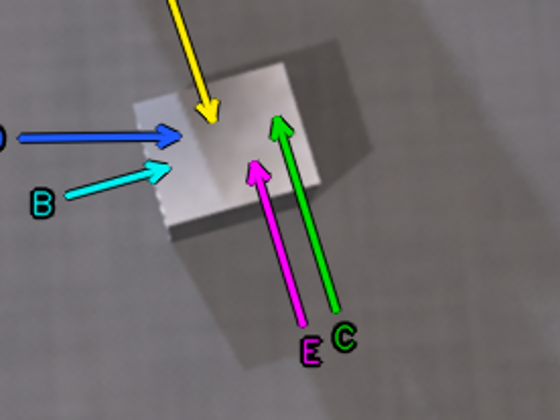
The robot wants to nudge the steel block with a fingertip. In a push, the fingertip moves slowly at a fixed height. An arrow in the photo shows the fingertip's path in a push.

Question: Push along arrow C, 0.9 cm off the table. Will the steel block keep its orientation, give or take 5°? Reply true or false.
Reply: false
